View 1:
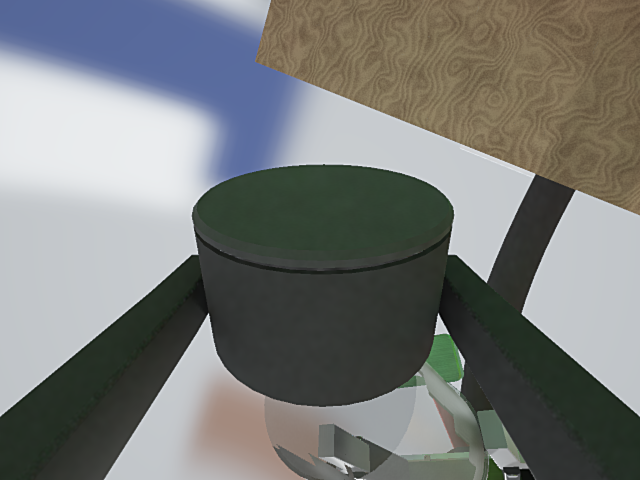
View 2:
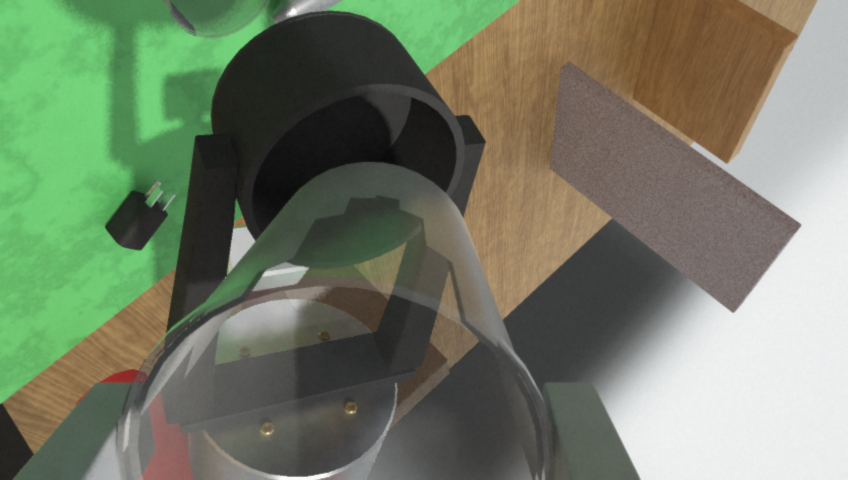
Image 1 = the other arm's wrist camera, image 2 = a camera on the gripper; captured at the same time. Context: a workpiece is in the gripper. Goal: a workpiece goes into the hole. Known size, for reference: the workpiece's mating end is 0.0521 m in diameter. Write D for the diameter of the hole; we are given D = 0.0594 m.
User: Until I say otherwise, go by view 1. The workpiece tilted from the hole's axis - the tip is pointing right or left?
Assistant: left

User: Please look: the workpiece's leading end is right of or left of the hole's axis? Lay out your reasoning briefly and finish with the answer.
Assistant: Tip at [334, 385], hole at [323, 316]
Gap along the axis ≈ 22.1 mm
Pushed straight in, it lands at [334, 329]
Its miss has a component of 11.5 px right
Scale that way ≈ 3.38 px/mm
Offset = 11.5 / 3.38 = 3.4 mm
=> right

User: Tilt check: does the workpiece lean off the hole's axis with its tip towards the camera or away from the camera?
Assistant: towards

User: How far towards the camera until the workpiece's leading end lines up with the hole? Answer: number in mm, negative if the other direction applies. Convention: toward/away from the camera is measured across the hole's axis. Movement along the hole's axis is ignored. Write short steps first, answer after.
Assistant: View 1: tip at [334, 385], hole at [323, 316]
View 2: tip at [372, 258], hole at [359, 185]
Let g be the gap along the axis, d the offset away from view 1's camera, and s the offset to the right in view 1
s ≈ 3.4 mm
In view 1 it looks 21.3 mm out along the axis: 0.79 g - 0.61 d + 0.01 s = 21.3
In view 2 it looks -6.0 mm across the axis (right is positive): 0.49 d - 0.87 s = -6.0
Solving: g = 22.1 mm, d = -6.2 mm
=> -6.2
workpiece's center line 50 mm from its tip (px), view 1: [386, 425]
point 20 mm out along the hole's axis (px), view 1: [323, 365]
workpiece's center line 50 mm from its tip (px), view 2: [356, 359]
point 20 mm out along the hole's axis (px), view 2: [385, 233]
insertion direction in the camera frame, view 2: [-0.39, -0.68, 0.62]
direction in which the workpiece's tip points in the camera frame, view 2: [0.00, -0.37, 0.93]
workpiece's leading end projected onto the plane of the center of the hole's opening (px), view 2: [344, 203]
